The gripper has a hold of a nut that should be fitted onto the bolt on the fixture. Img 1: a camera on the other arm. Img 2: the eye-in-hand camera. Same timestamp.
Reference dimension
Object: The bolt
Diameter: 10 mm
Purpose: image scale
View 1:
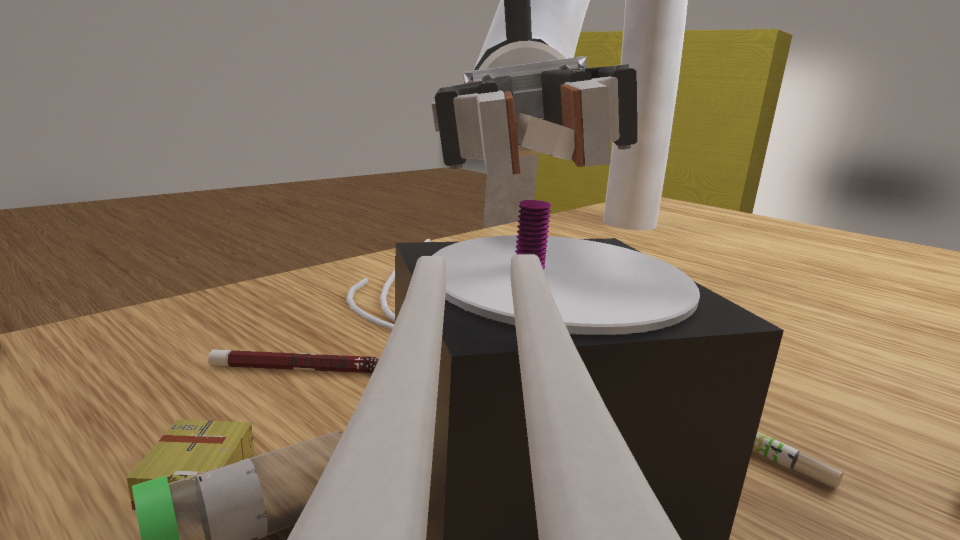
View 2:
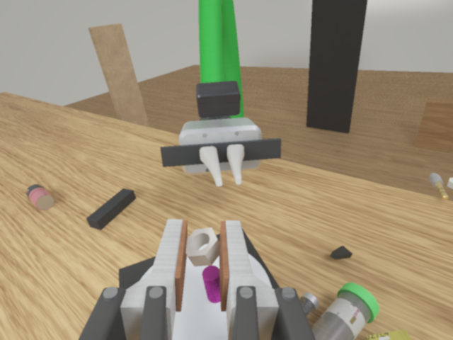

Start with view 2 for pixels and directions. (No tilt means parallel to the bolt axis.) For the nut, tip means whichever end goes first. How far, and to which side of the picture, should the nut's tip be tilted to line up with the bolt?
14° to the left
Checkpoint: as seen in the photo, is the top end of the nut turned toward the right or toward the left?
left
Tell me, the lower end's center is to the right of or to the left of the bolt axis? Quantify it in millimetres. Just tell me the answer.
0.1 mm left
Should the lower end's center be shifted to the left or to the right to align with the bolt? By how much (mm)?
0.1 mm right
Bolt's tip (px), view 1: [535, 203]
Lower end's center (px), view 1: [540, 151]
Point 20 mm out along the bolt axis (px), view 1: [541, 135]
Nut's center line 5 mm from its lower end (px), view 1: [545, 134]
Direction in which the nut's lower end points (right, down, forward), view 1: [-0.29, 0.92, 0.27]
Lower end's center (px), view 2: [206, 252]
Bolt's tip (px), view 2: [210, 272]
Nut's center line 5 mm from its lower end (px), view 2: [202, 246]
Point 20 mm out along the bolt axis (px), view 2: [205, 245]
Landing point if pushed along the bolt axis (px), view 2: [210, 272]
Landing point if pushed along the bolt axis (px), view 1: [535, 203]
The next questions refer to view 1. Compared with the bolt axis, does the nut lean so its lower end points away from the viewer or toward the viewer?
Toward
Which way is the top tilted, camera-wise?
Away from the camera.
